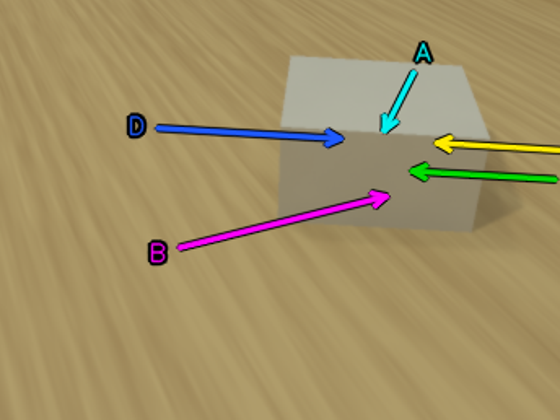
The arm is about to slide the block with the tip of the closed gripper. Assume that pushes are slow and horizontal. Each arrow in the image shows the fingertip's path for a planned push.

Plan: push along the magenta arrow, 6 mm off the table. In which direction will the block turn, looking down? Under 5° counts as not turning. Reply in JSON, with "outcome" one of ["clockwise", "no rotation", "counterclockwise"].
{"outcome": "counterclockwise"}
